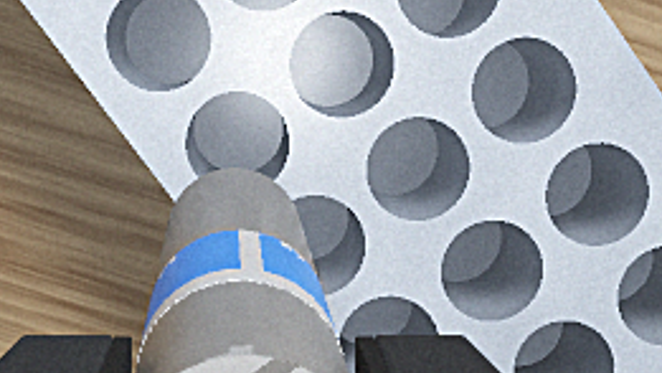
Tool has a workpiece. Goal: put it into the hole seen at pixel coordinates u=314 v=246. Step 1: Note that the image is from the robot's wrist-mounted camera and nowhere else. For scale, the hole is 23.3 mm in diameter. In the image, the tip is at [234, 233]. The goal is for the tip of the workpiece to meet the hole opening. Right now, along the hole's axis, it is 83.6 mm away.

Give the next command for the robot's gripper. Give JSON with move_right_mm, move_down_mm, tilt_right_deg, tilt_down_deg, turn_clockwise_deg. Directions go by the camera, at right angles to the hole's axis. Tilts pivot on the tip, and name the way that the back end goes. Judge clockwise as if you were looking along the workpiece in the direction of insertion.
{"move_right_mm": 17.7, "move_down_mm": 14.0, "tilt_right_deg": -1, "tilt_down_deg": -2, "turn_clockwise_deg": 0}
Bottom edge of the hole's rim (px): [313, 296]
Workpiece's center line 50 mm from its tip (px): [237, 298]
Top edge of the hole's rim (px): [314, 195]
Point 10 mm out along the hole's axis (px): [316, 252]
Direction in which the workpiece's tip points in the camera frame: [-0.01, -0.24, 0.97]
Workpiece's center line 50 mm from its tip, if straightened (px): [231, 283]
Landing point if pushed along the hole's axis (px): [236, 184]
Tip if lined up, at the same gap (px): [337, 316]
